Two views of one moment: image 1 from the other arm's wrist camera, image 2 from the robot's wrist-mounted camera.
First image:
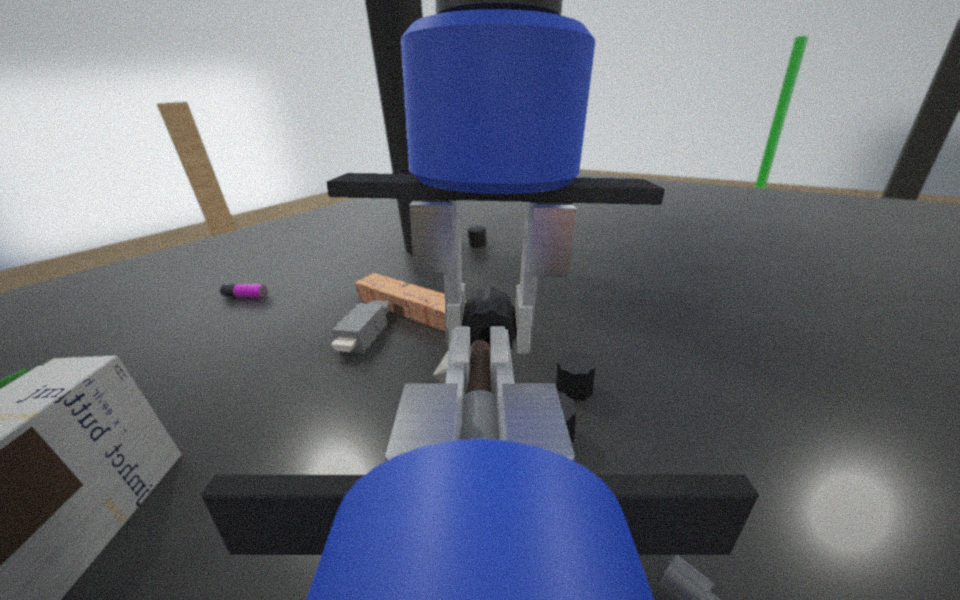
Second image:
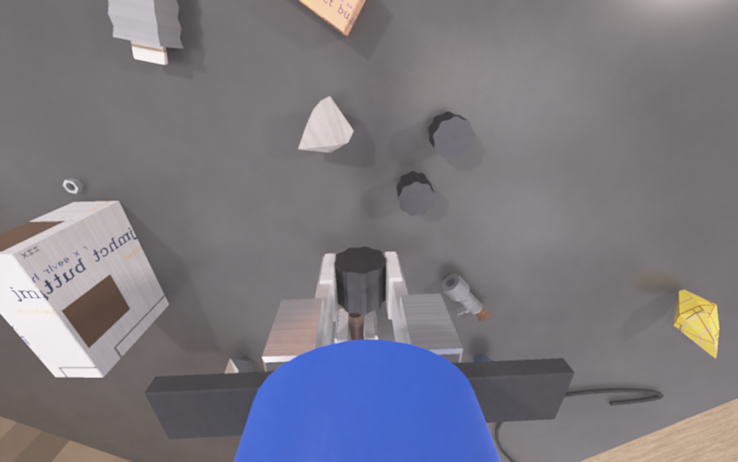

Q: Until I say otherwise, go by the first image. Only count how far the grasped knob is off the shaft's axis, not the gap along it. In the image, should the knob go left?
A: Yes
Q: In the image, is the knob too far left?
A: No
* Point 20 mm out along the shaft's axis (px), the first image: (479, 323)
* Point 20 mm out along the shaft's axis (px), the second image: (352, 281)
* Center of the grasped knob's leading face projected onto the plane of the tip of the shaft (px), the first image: (489, 346)
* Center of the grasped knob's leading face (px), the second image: (361, 298)
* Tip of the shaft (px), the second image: (355, 312)
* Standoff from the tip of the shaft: 10 mm
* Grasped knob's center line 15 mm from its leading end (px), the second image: (360, 273)
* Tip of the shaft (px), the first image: (479, 348)
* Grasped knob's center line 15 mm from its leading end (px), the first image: (489, 317)
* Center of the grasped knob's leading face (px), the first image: (488, 334)
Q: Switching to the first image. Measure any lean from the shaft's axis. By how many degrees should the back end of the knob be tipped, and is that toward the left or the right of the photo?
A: 2.4°, toward the left.
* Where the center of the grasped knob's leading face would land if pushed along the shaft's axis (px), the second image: (362, 312)
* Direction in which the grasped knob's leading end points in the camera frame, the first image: [-0.04, 0.44, -0.90]
